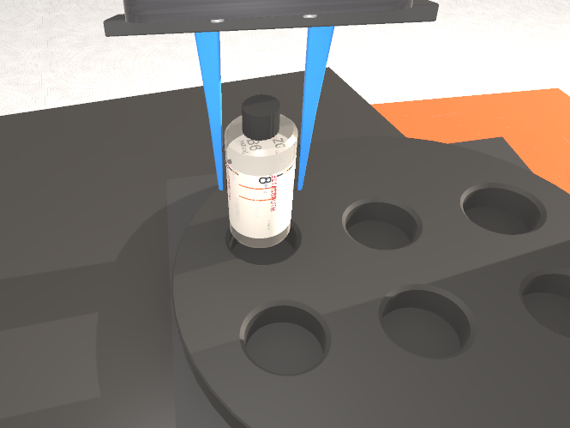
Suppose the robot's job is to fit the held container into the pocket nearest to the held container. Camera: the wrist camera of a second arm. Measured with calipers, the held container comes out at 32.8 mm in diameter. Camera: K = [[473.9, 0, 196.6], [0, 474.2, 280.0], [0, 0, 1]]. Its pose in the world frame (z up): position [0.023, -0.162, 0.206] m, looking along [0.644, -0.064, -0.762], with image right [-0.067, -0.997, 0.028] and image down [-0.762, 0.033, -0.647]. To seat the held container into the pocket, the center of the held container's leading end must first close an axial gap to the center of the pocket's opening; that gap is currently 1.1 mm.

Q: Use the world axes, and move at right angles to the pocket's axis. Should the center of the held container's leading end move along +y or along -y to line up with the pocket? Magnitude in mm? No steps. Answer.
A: -y, 1 mm

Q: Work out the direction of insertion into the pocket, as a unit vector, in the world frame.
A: [0.00, -0.13, -0.99]

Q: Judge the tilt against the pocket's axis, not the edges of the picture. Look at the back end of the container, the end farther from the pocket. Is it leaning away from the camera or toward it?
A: Toward it

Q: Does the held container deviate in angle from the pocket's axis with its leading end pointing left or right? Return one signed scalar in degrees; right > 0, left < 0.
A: -1

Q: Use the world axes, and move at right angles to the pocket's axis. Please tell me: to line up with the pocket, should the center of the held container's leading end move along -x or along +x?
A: -x

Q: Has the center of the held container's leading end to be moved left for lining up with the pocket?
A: No

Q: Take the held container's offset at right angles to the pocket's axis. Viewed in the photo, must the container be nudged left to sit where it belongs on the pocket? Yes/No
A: No

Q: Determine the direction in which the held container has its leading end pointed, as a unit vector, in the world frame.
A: [0.05, -0.13, -0.99]

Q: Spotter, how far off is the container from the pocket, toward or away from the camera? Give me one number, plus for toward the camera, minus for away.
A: -6 mm

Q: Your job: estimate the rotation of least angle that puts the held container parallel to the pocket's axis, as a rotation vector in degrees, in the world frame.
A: [0, 3, 0]

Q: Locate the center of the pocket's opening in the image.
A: (262, 237)

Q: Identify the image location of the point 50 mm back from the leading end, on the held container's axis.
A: (260, 154)

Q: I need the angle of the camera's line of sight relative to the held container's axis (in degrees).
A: 43°

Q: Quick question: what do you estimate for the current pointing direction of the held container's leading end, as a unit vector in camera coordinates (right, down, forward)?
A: [0.10, 0.60, 0.79]

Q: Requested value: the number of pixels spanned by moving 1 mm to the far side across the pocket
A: 1.3

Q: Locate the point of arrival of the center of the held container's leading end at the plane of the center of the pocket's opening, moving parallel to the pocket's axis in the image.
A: (259, 229)

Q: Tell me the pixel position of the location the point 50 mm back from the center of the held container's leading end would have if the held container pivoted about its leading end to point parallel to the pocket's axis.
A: (259, 151)

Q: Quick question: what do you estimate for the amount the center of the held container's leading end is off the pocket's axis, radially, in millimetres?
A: 6 mm
